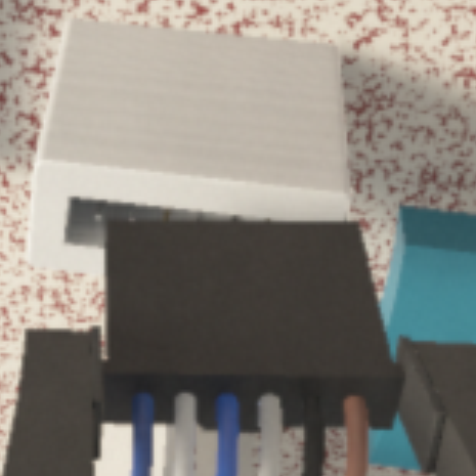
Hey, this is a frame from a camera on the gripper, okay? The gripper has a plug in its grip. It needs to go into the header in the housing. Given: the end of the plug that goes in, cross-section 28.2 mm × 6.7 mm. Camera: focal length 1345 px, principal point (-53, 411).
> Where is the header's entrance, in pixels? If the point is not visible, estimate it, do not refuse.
(182, 233)
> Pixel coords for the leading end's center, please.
(228, 242)
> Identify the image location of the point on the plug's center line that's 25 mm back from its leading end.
(246, 391)
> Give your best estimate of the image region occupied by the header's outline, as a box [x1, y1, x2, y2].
[63, 195, 307, 271]
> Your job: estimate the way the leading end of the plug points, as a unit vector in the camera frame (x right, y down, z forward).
[0.08, -0.69, 0.72]
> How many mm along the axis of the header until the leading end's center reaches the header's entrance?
8.8 mm
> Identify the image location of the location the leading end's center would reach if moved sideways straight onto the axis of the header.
(179, 277)
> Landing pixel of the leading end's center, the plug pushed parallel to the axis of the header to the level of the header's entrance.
(229, 198)
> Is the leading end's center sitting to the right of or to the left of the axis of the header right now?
right
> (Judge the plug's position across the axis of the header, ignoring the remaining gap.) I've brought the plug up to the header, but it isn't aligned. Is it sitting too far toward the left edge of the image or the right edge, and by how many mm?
The right edge, 5.5 mm
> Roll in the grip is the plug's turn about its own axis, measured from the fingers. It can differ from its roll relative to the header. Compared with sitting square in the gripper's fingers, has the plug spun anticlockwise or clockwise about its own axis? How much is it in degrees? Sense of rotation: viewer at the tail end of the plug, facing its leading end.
anticlockwise, 1.7°
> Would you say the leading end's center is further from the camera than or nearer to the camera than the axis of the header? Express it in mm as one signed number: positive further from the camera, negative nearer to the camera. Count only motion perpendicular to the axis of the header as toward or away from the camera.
-5.2
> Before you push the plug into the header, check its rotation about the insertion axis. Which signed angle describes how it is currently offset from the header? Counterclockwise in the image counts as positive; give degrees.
+4.1°
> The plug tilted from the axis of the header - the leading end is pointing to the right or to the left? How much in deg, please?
left, 5.1°
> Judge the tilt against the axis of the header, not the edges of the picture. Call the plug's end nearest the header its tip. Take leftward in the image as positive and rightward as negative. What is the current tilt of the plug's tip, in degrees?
5.1°
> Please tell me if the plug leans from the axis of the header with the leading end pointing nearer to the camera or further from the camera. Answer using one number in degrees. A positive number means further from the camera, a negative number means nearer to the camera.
-0.7
